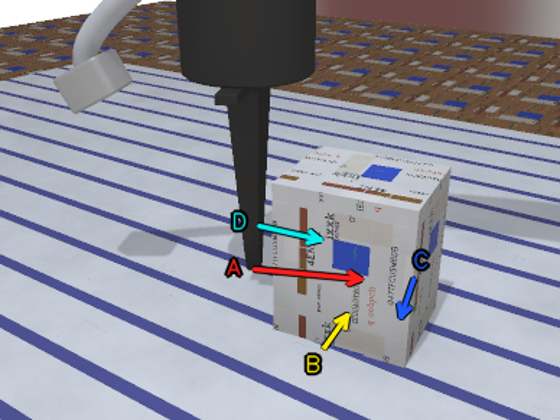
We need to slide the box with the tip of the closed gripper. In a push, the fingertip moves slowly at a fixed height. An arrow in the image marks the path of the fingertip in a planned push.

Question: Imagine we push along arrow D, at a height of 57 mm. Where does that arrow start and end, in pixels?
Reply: From (259, 226) to (320, 239)

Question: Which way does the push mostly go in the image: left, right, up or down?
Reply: right

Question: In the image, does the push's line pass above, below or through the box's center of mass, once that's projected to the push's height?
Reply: Below it

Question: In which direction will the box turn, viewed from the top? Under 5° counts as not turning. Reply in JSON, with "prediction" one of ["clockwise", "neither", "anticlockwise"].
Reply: {"prediction": "anticlockwise"}
